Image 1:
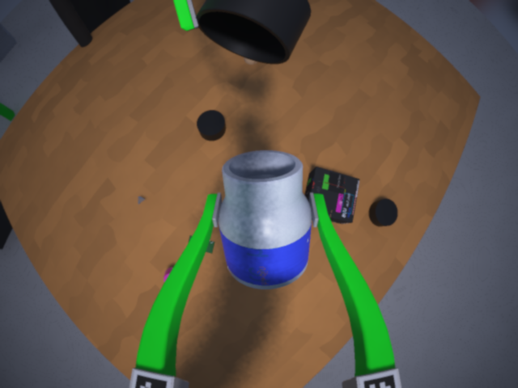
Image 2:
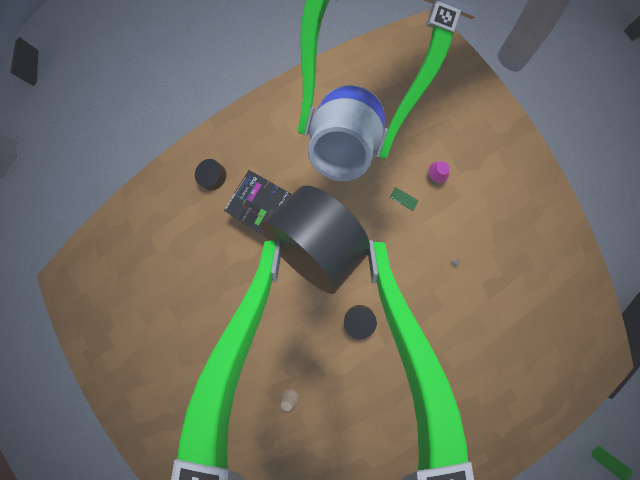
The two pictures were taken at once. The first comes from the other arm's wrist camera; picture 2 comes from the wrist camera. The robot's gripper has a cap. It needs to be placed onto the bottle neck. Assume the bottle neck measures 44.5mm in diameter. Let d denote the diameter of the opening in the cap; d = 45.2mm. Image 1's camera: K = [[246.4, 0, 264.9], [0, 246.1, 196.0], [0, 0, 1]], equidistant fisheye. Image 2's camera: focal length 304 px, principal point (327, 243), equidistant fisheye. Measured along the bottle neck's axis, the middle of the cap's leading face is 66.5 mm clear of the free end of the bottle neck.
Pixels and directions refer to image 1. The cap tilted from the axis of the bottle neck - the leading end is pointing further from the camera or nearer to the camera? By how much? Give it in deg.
21° nearer
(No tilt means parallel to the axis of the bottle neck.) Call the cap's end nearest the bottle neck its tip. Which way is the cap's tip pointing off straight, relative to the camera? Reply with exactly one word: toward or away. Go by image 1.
toward
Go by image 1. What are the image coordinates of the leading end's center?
(241, 39)
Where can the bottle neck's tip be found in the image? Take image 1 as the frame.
(262, 163)
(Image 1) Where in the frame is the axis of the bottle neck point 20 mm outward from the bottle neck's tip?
(260, 128)
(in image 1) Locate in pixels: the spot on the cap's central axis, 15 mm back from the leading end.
(254, 15)
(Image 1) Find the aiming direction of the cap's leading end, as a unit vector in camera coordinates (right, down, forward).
[-0.41, 0.90, 0.14]
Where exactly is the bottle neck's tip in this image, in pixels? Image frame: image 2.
(339, 155)
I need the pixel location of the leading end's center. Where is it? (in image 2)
(332, 222)
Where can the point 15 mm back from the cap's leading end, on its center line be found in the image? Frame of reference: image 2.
(312, 242)
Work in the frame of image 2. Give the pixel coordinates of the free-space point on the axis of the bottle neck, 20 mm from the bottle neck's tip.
(334, 170)
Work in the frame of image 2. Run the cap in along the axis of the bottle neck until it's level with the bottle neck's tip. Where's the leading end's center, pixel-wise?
(349, 157)
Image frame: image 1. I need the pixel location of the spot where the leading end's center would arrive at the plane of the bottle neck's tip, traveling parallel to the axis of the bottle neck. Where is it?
(249, 164)
